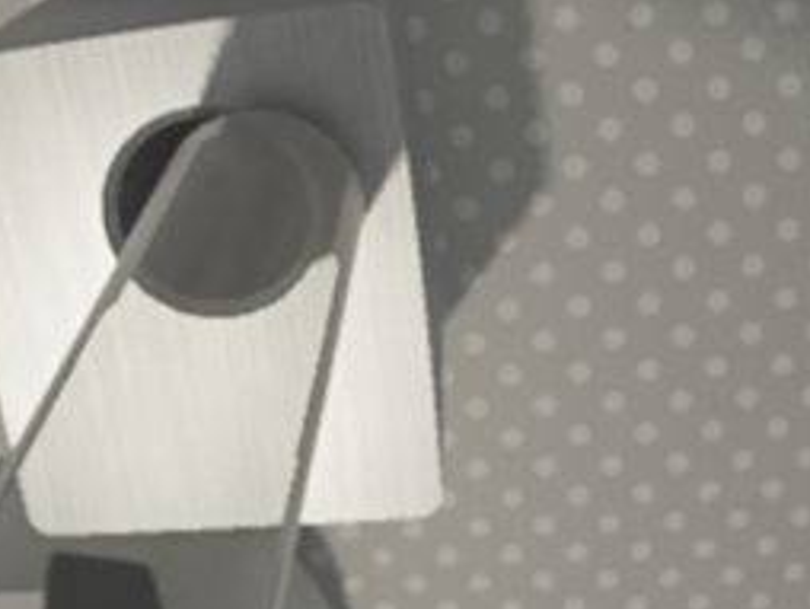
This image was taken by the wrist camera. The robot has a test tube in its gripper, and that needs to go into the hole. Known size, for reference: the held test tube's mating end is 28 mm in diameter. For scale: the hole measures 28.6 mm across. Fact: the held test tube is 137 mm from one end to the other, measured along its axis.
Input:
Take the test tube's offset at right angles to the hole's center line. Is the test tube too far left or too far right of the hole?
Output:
right

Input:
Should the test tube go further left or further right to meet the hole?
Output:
left

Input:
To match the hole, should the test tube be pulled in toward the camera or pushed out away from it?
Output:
Pushed out

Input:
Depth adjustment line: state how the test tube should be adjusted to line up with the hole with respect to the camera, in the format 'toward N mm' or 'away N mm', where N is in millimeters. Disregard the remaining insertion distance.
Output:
away 7 mm

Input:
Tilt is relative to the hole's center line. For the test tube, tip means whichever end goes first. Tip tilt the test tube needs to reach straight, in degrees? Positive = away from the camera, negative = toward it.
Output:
+6°
